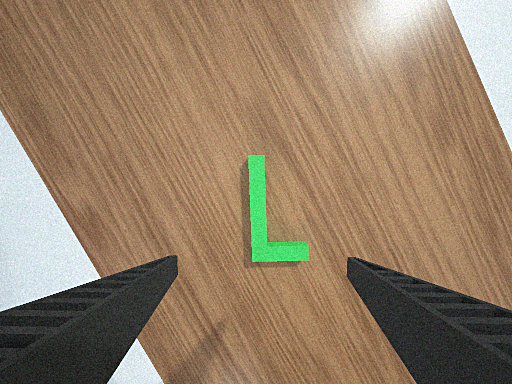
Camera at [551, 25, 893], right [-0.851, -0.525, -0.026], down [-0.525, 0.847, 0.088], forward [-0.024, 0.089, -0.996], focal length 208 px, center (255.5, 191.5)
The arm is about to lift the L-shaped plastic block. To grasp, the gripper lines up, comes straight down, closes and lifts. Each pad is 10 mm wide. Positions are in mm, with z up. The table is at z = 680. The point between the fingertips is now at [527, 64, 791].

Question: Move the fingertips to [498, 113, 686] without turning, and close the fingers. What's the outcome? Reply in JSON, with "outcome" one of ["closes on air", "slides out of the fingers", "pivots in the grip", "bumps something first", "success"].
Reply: {"outcome": "closes on air"}

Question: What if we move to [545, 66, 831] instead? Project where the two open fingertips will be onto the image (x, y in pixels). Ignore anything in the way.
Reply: [76, 292] and [346, 296]

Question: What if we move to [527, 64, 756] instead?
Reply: [198, 242] and [325, 243]

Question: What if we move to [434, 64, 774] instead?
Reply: [320, 331] and [465, 333]
